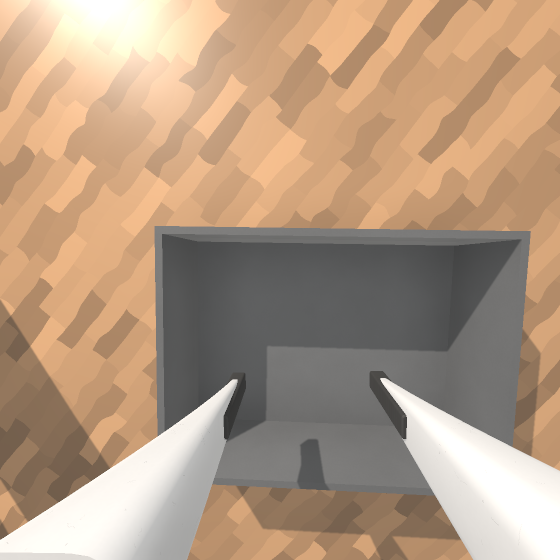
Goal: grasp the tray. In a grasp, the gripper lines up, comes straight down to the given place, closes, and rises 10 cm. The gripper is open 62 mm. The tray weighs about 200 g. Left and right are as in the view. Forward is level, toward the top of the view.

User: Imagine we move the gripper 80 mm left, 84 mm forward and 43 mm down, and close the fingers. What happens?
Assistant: A finger hits the tray on the way in.

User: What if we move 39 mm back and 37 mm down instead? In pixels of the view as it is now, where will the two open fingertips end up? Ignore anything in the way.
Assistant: (255, 413) and (350, 412)

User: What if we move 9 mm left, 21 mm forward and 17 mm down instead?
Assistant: (234, 331) and (344, 329)

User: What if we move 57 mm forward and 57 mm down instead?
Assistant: (258, 266) and (346, 263)
